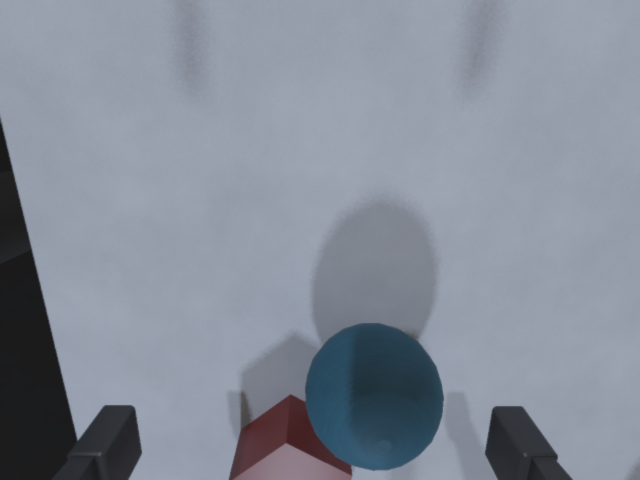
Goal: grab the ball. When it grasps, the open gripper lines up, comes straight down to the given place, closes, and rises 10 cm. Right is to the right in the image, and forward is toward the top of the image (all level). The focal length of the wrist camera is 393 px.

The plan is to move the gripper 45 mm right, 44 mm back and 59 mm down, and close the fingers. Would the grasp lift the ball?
Yes
